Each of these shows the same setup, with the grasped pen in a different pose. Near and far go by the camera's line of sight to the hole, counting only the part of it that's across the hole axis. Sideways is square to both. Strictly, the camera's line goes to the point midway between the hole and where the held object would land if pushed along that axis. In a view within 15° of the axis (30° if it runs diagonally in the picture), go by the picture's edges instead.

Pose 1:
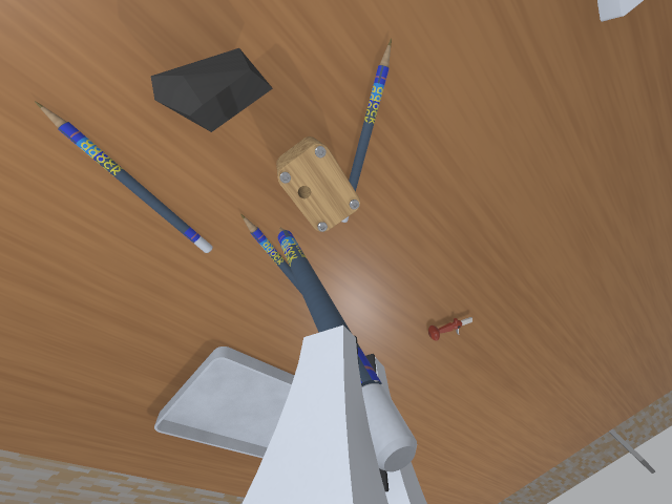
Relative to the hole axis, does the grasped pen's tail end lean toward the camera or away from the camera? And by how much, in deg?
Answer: 3° toward
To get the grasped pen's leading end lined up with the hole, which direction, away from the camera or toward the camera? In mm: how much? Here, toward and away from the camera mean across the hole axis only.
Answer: 11 mm toward
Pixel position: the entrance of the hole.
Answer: [304, 192]

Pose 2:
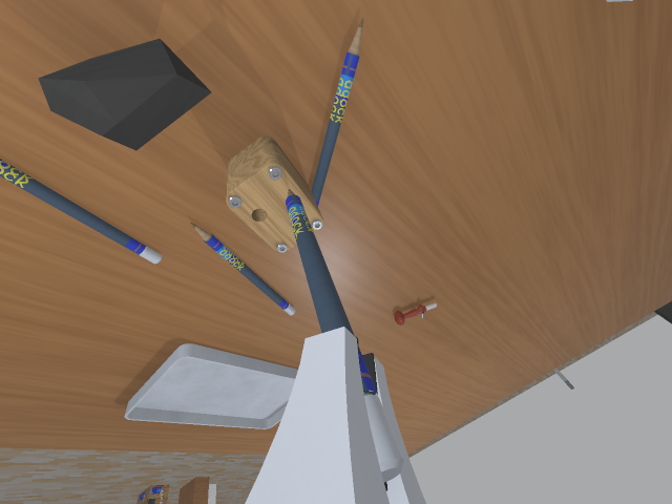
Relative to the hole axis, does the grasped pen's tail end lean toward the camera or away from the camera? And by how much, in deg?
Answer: 5° toward
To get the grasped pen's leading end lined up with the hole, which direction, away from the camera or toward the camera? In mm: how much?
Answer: 13 mm away
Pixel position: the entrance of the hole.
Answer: [259, 215]

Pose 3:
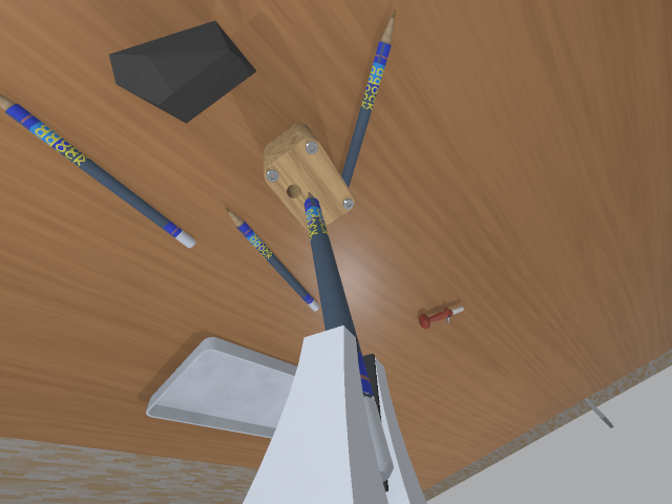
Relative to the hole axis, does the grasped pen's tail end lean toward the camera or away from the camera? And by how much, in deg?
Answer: 1° toward
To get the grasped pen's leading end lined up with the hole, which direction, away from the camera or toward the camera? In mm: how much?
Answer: 0 mm
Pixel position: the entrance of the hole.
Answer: [294, 191]

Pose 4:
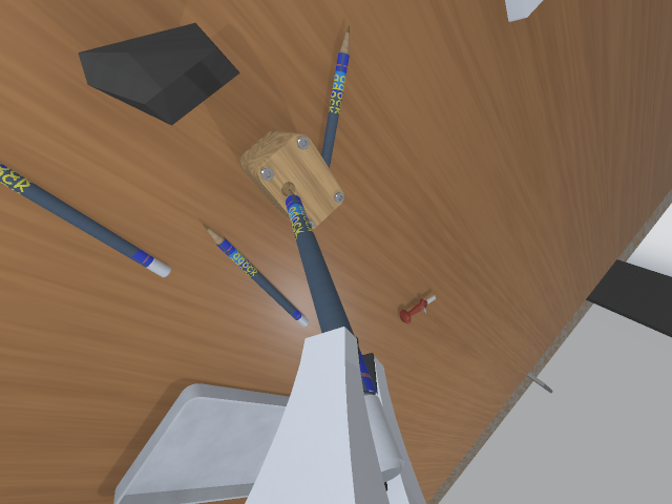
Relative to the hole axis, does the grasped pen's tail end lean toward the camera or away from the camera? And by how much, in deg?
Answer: 7° toward
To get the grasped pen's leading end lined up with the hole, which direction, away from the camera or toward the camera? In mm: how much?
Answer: 4 mm away
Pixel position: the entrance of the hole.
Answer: [288, 189]

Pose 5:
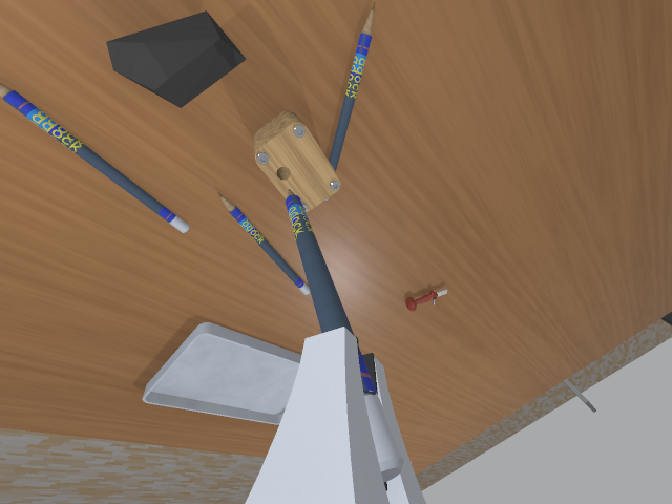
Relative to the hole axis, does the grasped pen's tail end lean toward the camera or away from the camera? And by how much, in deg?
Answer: 0°
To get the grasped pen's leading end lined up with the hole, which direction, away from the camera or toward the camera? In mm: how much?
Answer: 0 mm
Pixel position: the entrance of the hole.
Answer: [283, 173]

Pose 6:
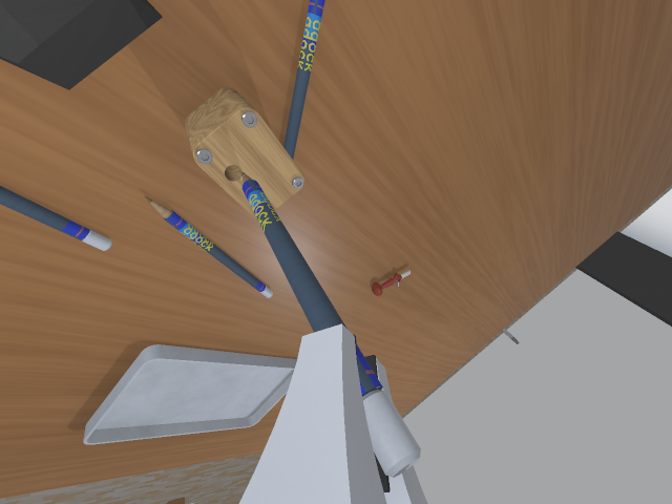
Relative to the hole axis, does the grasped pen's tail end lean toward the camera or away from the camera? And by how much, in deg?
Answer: 0°
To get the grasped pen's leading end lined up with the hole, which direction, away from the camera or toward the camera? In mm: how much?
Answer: 1 mm toward
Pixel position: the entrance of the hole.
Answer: [233, 173]

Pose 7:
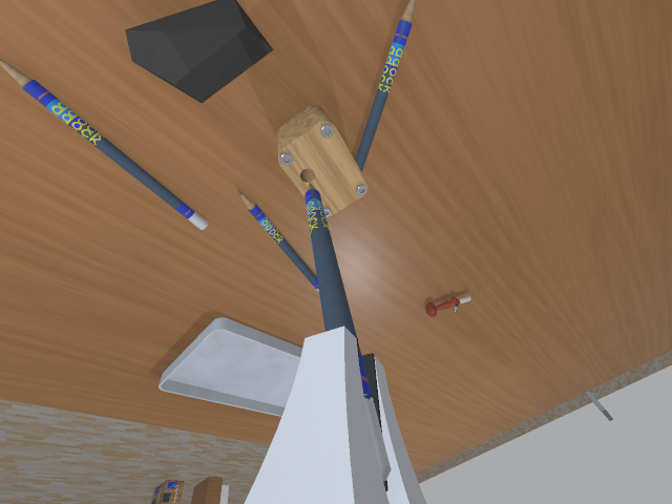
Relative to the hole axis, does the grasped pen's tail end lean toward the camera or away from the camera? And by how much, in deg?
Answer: 1° toward
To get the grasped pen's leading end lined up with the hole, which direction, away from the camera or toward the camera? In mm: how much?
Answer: 0 mm
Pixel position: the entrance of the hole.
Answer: [307, 175]

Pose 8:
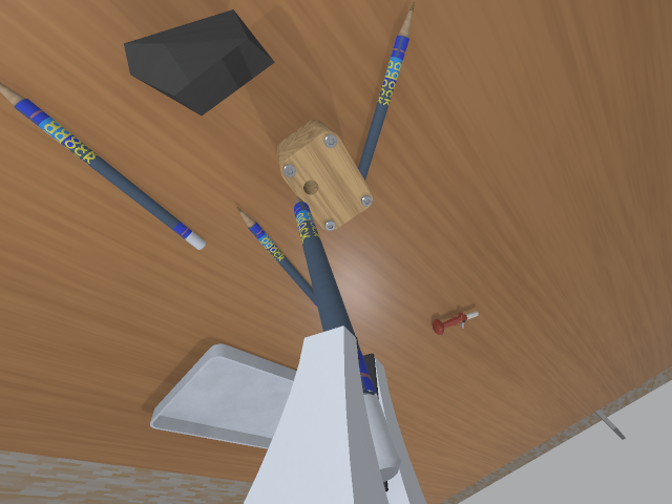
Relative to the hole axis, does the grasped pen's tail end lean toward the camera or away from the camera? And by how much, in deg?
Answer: 0°
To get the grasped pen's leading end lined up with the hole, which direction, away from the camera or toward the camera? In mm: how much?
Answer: 2 mm toward
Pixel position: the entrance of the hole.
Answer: [311, 187]
